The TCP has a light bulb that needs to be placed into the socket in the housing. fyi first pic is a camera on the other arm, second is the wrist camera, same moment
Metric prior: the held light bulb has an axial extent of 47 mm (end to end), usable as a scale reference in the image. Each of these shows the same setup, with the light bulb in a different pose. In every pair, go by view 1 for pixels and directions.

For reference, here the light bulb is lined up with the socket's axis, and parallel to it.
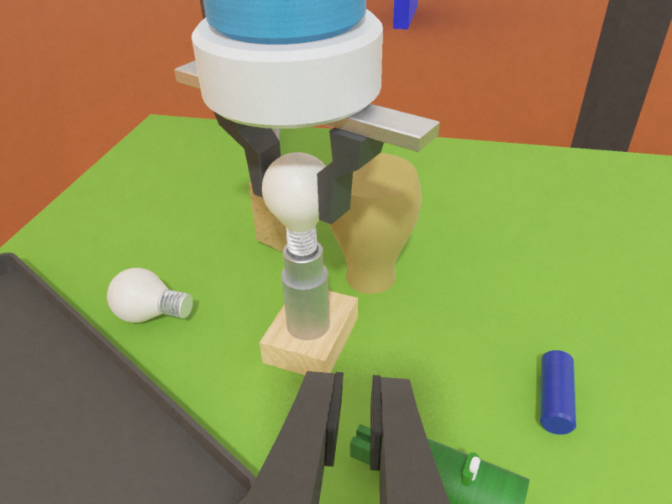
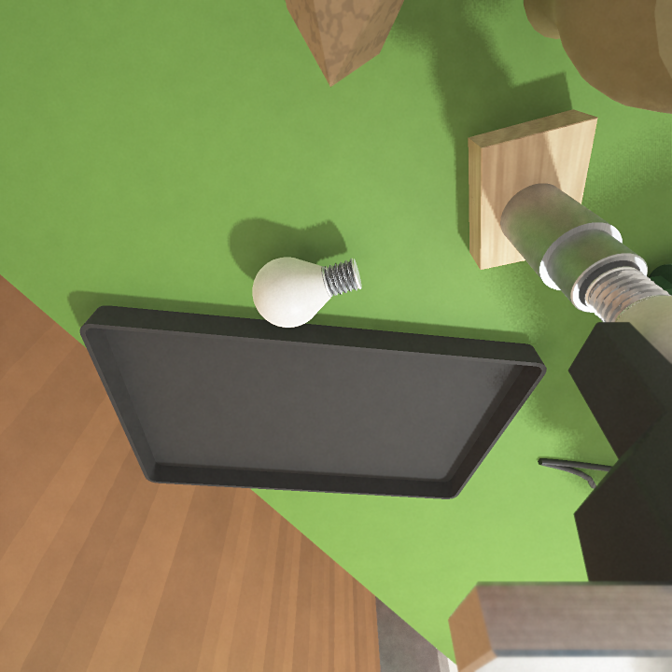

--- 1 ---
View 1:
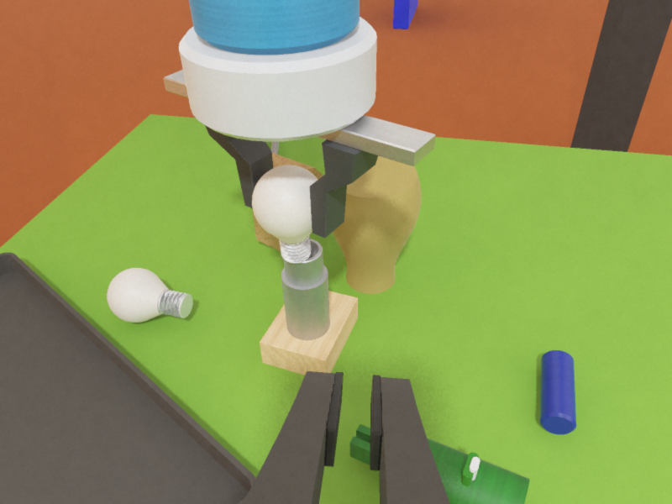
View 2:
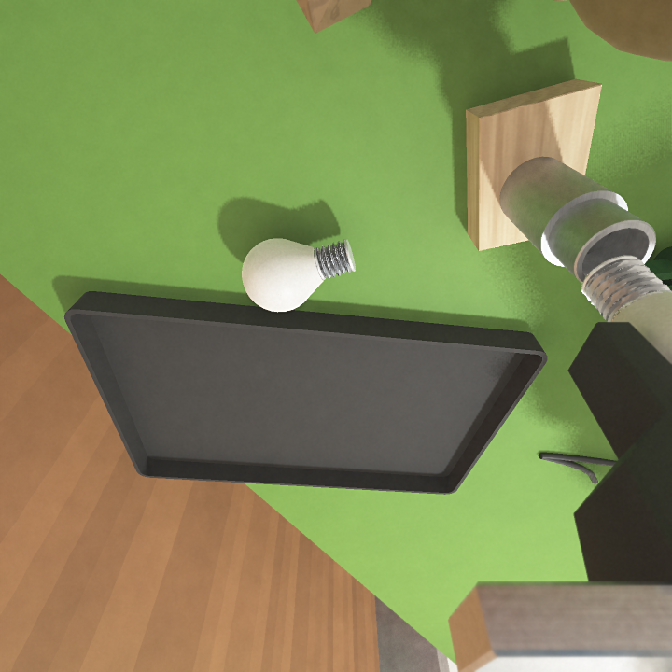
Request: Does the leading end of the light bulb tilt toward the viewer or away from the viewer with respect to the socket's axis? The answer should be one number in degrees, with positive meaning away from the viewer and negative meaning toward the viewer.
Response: 10
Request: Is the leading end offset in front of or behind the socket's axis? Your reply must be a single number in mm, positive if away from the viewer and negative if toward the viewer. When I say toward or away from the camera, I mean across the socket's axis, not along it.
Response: -3.7
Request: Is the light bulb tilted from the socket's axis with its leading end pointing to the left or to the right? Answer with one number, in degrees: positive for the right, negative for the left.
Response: 2
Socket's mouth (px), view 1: (302, 249)

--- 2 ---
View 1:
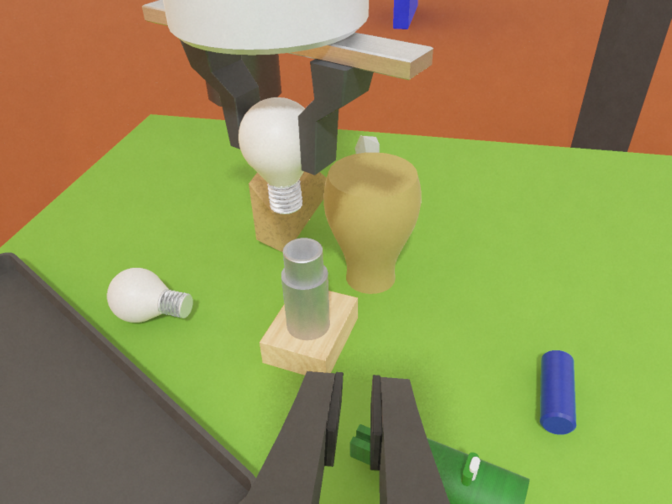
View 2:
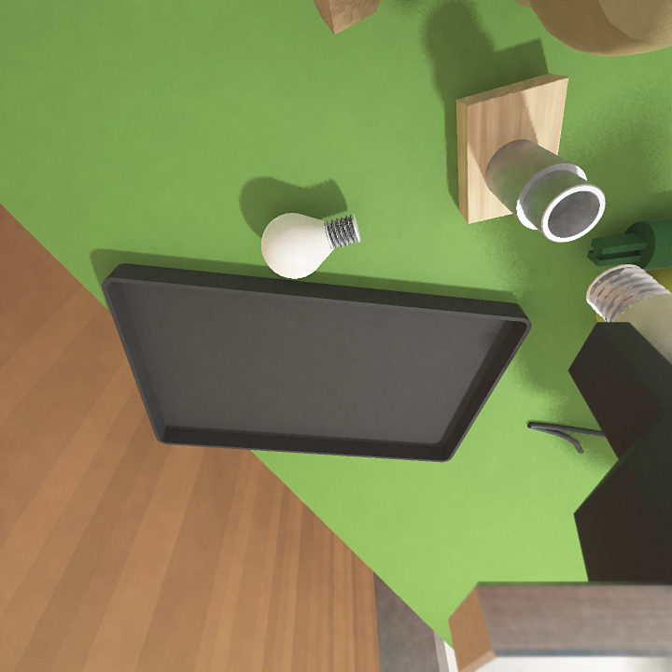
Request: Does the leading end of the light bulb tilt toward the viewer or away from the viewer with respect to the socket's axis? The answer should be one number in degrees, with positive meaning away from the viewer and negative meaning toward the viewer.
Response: 1
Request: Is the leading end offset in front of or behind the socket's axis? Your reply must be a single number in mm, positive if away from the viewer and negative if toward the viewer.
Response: -5.3
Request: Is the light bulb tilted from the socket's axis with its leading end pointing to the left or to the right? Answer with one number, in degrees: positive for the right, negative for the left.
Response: 1
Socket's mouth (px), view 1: (302, 249)

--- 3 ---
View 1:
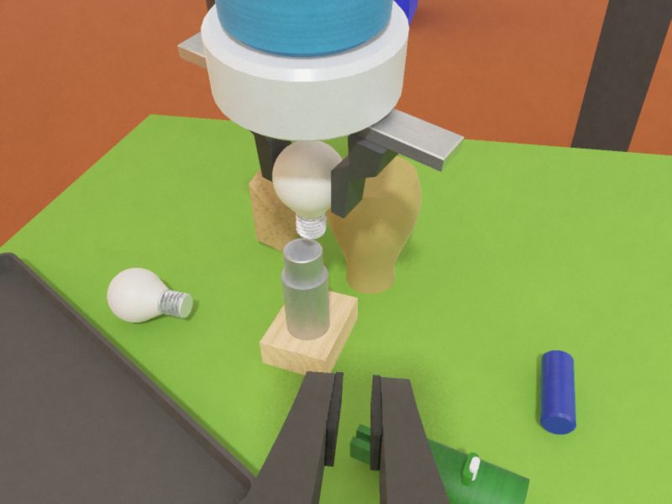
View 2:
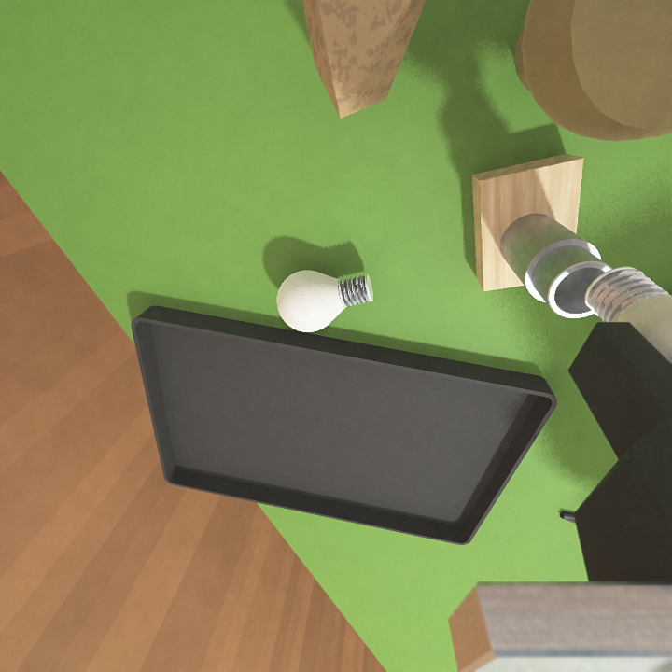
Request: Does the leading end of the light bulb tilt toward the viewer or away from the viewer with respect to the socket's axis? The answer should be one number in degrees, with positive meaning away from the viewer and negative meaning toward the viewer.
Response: 11
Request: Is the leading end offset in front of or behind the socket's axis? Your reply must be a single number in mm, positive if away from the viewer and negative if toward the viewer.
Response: 3.1
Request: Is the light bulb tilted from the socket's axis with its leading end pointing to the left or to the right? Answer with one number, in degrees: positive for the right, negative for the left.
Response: -1
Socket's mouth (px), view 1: (302, 249)
